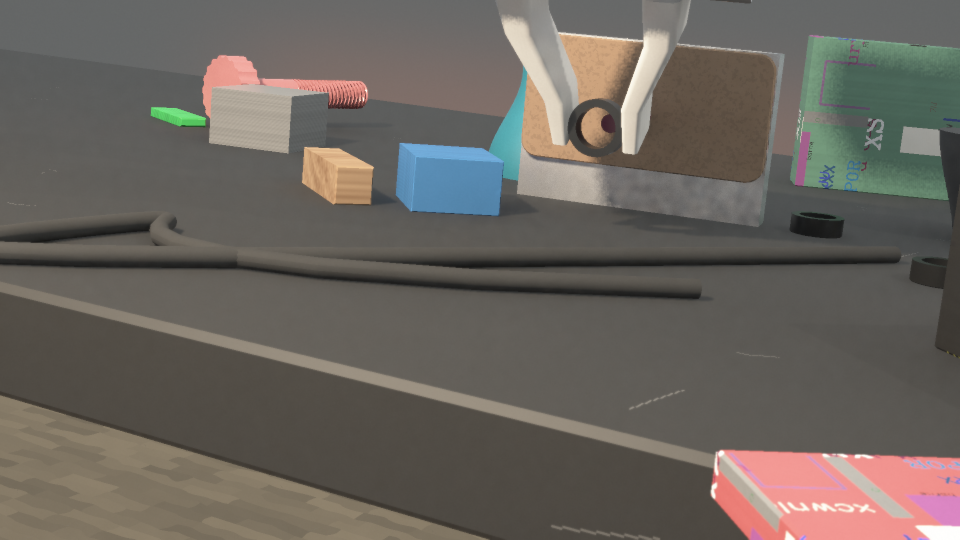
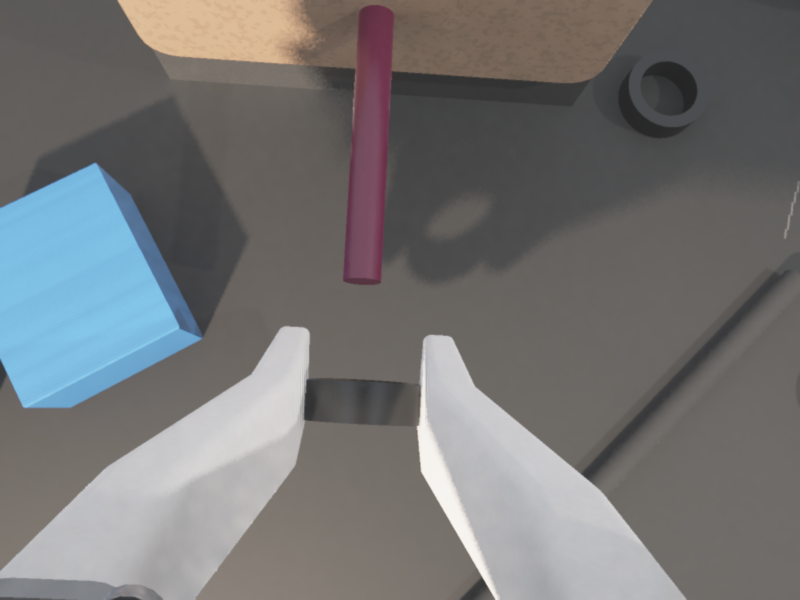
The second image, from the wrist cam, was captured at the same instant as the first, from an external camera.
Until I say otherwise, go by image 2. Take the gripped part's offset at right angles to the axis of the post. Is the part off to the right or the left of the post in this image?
The right
